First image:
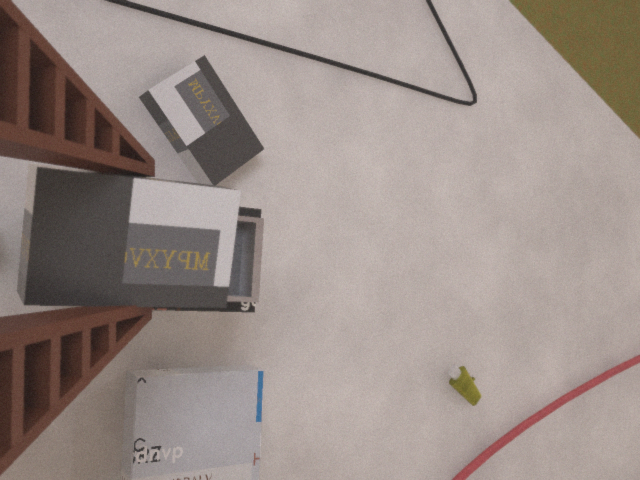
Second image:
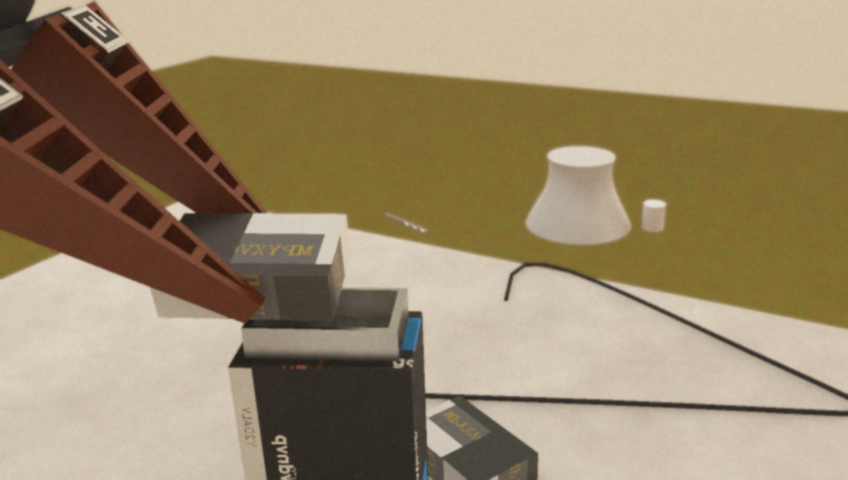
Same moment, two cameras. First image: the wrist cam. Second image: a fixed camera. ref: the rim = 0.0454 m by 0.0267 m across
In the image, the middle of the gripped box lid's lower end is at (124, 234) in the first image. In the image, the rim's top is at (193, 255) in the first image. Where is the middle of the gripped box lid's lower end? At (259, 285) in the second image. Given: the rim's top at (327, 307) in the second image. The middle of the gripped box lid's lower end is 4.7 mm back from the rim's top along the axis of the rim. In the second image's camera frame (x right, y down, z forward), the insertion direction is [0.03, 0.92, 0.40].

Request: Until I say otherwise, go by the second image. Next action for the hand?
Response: Swing the gripped box lid's tail end 2 degrees to the right and 10 degrees away from the viewer, pivoting on its leading end. Move the gripped box lid 20 mm to the right and 10 mm toward the viewer. Then slide it straight on.
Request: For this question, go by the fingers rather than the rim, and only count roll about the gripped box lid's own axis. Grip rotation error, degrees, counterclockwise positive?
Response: -3°
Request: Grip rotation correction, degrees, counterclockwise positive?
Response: +3°
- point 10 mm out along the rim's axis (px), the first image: (205, 255)
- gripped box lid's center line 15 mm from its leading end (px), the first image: (139, 243)
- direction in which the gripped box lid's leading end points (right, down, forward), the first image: [-0.51, -0.15, 0.85]
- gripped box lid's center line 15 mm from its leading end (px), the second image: (251, 245)
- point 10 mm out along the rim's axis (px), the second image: (325, 277)
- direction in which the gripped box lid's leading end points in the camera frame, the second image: [0.03, 0.84, 0.55]
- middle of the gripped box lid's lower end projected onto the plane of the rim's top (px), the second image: (260, 299)
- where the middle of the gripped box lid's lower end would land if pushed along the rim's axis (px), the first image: (120, 235)
